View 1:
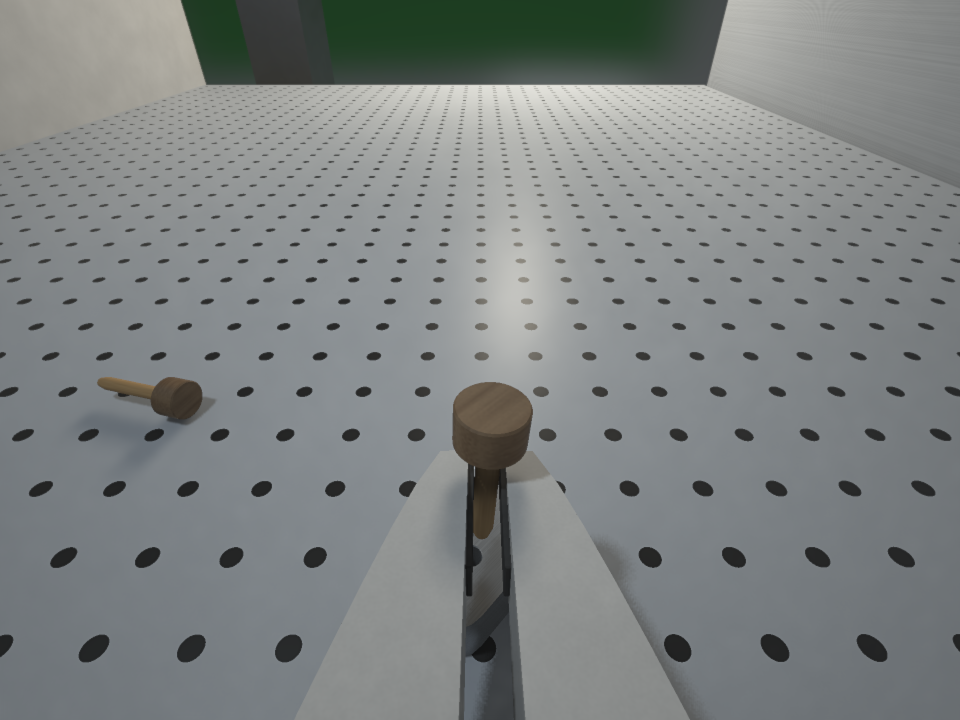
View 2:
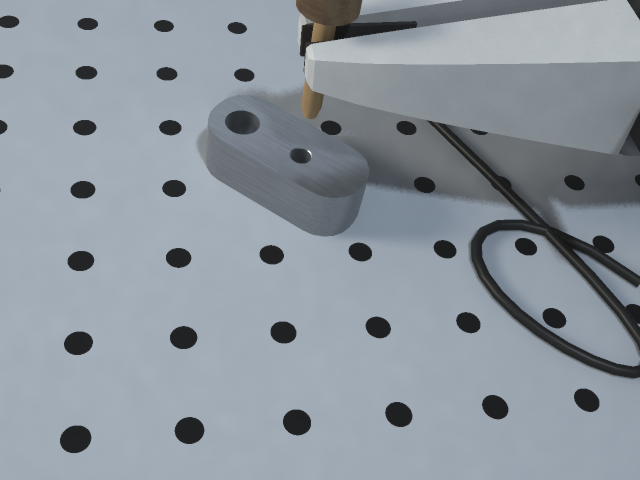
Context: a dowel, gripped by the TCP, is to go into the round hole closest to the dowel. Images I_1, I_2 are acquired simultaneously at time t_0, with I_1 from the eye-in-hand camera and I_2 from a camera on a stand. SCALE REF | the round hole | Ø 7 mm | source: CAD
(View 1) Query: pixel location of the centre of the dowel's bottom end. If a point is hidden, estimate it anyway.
(481, 532)
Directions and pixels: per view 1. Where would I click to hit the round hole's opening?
(470, 555)
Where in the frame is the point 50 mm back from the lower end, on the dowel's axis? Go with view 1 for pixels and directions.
(493, 406)
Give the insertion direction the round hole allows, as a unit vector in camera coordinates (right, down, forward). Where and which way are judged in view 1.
[0.00, 0.80, 0.61]
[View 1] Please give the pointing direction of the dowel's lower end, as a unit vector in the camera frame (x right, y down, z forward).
[-0.05, 0.79, 0.61]
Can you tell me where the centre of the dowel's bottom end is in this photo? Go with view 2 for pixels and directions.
(310, 114)
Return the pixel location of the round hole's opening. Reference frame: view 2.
(300, 155)
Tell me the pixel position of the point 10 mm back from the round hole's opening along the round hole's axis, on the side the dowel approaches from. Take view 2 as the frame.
(304, 133)
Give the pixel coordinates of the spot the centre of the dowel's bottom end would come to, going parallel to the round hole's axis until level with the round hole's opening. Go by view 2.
(303, 148)
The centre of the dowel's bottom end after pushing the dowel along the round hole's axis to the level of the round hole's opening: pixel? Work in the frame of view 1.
(481, 560)
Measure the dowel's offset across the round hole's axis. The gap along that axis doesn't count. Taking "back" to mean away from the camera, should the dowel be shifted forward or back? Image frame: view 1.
back
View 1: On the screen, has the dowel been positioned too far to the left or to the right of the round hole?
It has been positioned too far to the right.
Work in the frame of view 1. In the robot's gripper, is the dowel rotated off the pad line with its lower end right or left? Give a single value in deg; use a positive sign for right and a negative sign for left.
-2.9
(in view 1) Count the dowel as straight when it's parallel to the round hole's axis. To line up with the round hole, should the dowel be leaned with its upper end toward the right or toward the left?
Its upper end should be leaned toward the left.
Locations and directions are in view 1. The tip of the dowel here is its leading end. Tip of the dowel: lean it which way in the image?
Right
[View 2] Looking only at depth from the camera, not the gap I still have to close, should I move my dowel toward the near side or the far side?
Toward the near side.
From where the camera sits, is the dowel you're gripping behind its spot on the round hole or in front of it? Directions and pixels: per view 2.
Behind
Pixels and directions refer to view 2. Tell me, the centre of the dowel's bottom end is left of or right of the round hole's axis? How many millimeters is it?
Right, 1 mm
